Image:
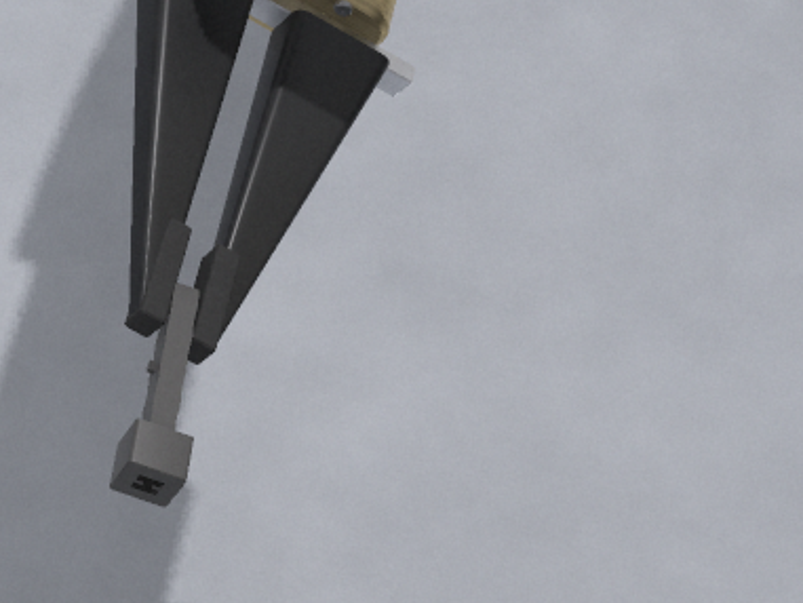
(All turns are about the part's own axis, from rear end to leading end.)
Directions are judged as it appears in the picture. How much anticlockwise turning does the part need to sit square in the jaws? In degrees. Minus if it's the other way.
-9
